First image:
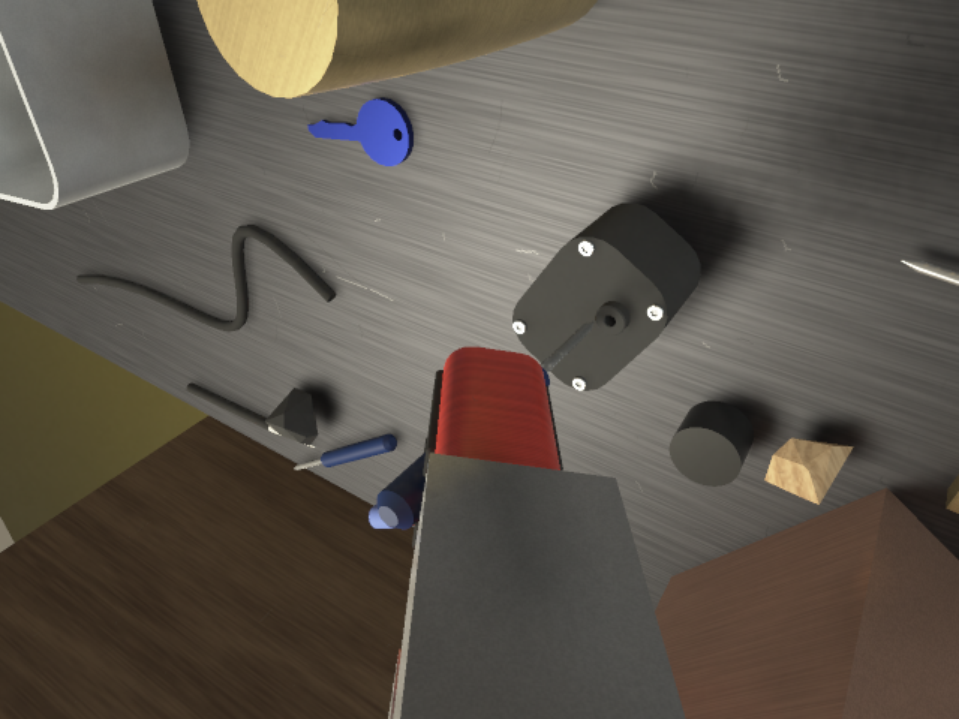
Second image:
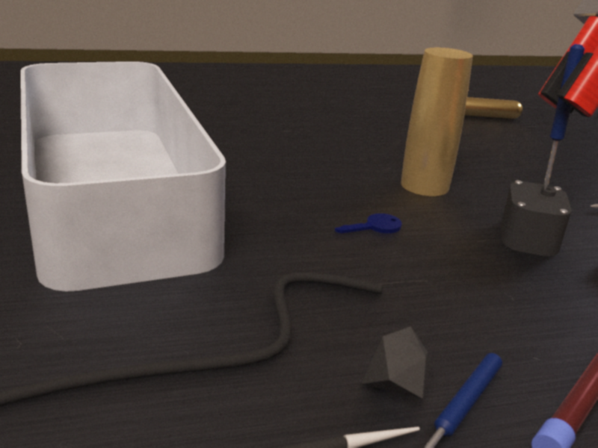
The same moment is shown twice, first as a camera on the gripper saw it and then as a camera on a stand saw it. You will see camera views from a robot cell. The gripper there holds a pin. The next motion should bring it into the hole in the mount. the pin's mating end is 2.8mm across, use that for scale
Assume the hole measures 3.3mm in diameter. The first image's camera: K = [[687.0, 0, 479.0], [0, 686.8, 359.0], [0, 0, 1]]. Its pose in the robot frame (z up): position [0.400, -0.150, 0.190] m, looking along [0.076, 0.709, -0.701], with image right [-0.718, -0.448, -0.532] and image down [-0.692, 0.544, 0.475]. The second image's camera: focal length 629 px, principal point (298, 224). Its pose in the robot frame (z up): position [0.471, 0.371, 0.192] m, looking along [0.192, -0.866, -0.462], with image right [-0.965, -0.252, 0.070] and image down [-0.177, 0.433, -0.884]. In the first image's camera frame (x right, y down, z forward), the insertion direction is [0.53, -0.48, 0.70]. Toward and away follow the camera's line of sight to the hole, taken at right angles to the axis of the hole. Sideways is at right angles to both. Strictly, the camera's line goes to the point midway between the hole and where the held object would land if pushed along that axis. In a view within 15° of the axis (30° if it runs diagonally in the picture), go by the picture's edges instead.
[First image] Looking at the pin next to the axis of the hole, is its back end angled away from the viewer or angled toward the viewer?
toward

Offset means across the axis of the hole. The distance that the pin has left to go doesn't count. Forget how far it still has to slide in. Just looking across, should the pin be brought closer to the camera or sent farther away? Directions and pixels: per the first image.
closer

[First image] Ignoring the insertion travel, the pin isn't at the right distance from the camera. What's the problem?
It's too far from the camera.

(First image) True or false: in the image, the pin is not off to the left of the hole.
False

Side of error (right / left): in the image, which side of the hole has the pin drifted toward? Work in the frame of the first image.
Left
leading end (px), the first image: (593, 321)
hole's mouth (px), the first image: (609, 321)
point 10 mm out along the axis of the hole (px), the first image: (594, 337)
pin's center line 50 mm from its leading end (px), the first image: (504, 405)
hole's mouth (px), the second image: (549, 189)
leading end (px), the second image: (544, 190)
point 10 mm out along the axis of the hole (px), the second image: (553, 175)
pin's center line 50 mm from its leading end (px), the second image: (562, 114)
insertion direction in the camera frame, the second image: [-0.07, 0.88, 0.46]
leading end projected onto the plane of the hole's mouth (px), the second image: (544, 190)
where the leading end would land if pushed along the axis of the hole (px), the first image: (593, 321)
